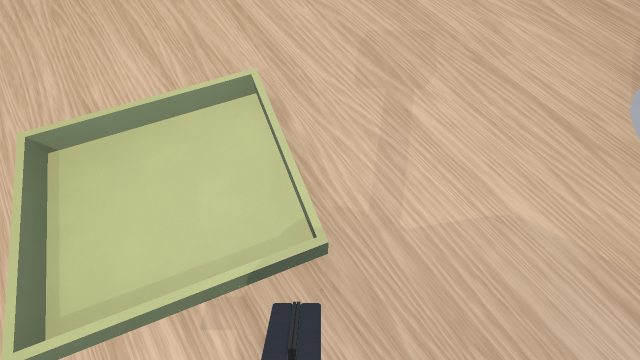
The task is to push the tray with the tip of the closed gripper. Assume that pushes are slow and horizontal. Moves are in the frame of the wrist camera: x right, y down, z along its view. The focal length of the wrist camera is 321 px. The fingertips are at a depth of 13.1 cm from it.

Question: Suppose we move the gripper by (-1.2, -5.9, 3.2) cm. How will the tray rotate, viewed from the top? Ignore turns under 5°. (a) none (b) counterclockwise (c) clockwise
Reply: b

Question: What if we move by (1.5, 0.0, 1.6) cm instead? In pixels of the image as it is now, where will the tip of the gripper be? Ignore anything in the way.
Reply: (332, 309)
